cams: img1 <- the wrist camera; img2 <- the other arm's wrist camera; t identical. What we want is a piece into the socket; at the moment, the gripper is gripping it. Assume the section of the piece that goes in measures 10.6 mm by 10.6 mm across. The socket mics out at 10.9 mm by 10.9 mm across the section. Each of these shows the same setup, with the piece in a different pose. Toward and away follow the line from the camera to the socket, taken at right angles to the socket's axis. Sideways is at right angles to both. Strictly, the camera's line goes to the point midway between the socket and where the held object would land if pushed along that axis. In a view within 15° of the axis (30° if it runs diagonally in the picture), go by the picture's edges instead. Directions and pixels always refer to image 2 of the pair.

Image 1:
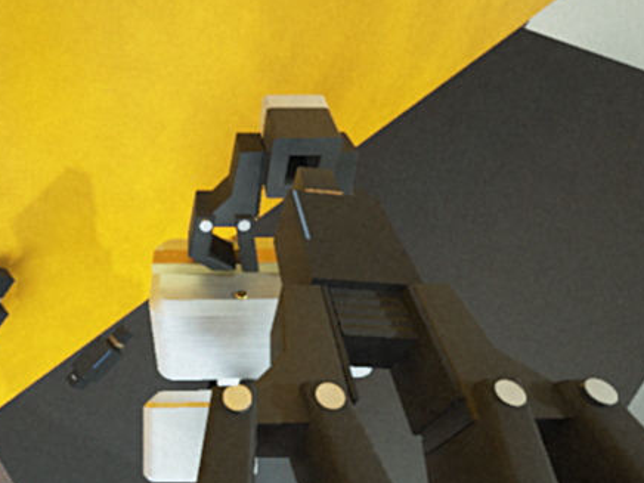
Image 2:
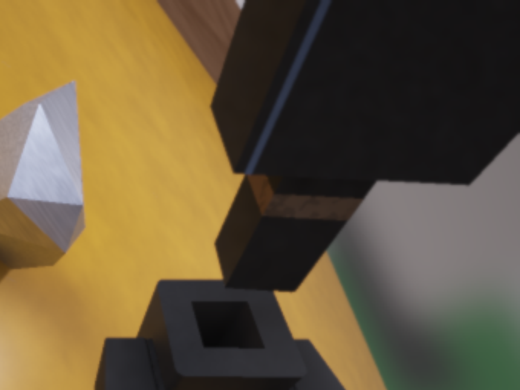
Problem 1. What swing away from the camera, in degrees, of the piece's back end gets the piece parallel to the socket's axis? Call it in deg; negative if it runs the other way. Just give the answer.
-2
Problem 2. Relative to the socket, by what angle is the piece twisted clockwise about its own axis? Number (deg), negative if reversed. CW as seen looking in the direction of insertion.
6
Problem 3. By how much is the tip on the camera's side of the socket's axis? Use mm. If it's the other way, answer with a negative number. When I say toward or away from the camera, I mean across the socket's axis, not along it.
-2

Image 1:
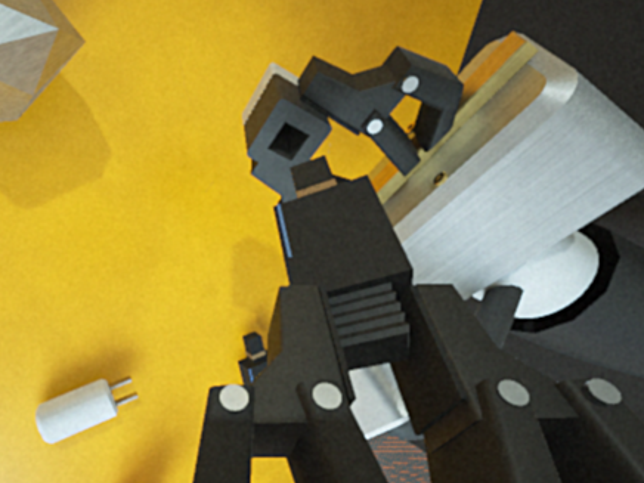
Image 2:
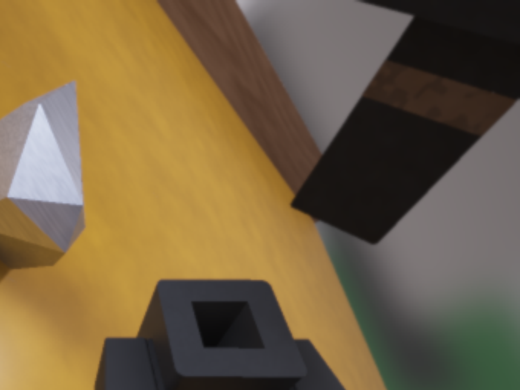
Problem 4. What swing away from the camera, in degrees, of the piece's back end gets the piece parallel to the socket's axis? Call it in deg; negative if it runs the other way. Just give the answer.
1

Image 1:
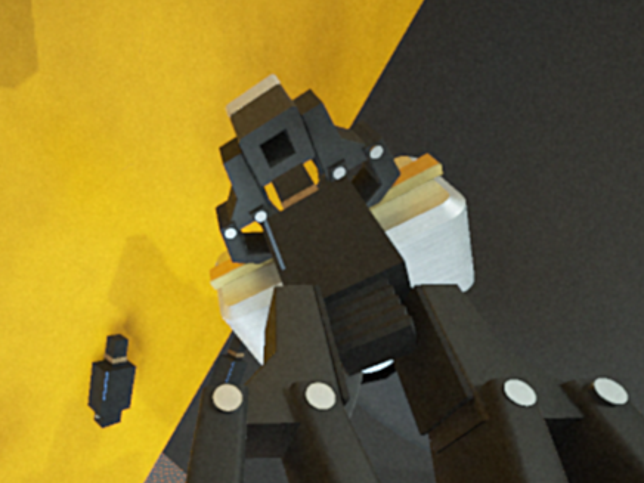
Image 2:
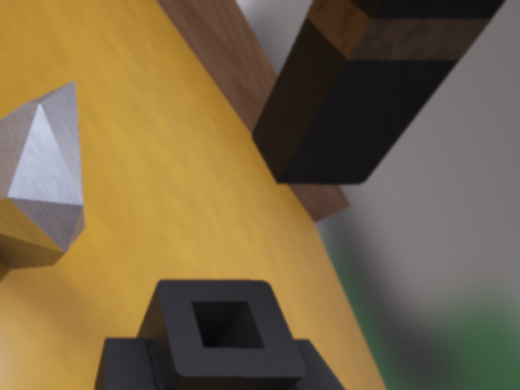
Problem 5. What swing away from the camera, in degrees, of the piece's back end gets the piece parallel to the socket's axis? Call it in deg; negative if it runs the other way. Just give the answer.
0
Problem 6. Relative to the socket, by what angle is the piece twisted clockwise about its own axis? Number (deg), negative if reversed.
-1
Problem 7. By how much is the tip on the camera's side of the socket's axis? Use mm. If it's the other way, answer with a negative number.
-2

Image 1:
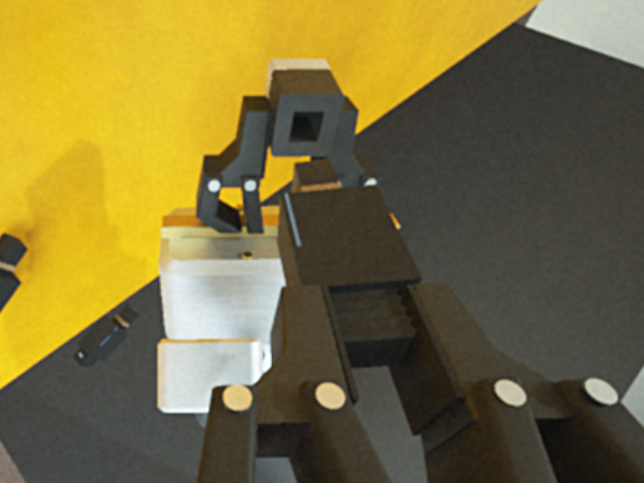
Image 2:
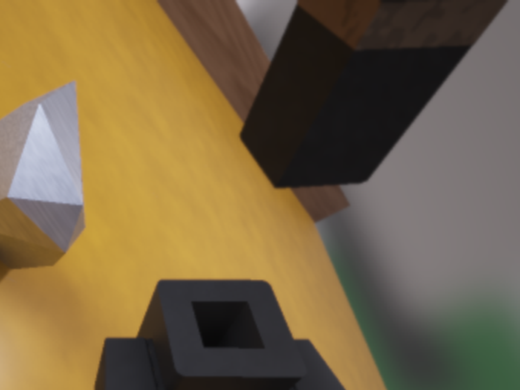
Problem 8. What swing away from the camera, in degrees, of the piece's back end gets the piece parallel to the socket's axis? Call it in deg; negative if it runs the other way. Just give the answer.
0
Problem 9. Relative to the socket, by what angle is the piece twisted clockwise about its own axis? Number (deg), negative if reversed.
-6

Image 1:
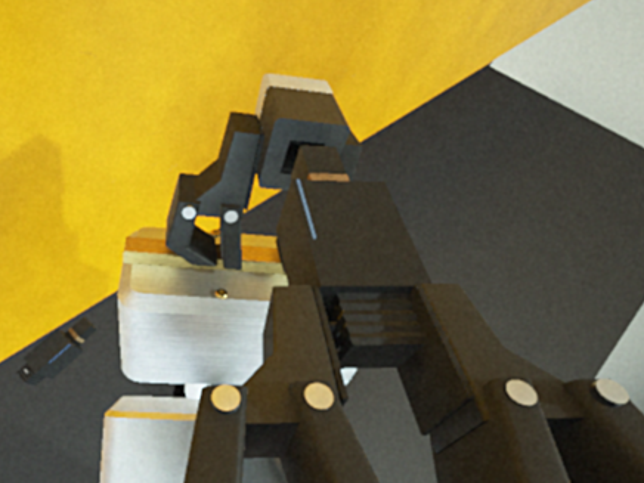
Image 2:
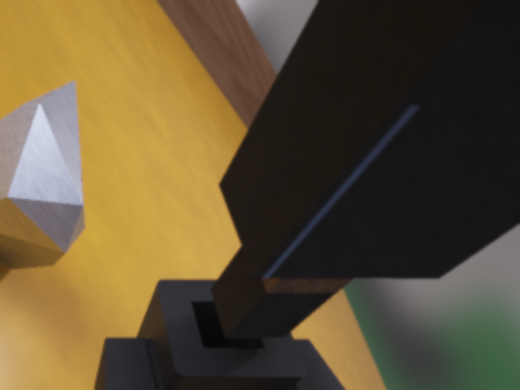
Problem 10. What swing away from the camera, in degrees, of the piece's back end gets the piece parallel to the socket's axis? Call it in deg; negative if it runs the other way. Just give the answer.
2
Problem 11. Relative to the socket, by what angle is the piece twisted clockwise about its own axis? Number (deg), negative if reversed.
-3
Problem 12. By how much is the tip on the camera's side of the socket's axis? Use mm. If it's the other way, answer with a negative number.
-2
